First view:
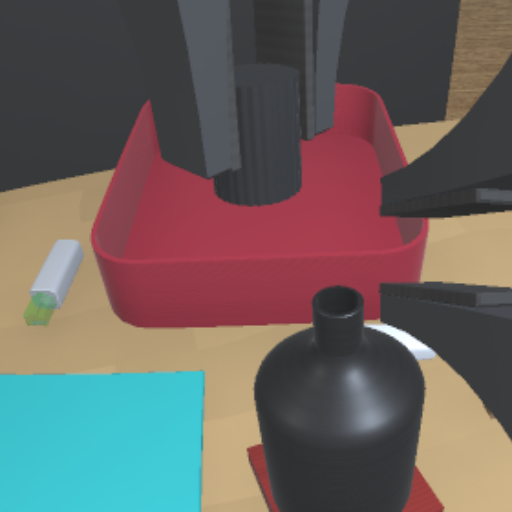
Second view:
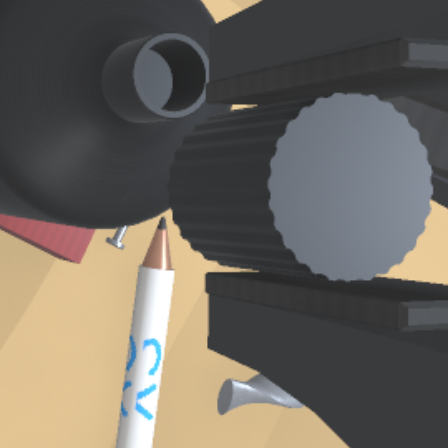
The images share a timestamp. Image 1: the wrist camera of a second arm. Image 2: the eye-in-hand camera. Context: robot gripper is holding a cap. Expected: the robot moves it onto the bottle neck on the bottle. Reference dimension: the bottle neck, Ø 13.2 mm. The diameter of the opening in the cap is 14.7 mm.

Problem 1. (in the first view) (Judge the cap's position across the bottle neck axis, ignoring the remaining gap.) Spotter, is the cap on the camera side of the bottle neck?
Yes

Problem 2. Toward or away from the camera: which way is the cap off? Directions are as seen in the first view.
Toward the camera

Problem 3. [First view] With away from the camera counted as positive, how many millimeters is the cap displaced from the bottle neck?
-6.5 mm

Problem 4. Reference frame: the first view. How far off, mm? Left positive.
16.6 mm

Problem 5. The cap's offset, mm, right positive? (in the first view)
-16.6 mm

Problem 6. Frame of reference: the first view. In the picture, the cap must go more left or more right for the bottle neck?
More right
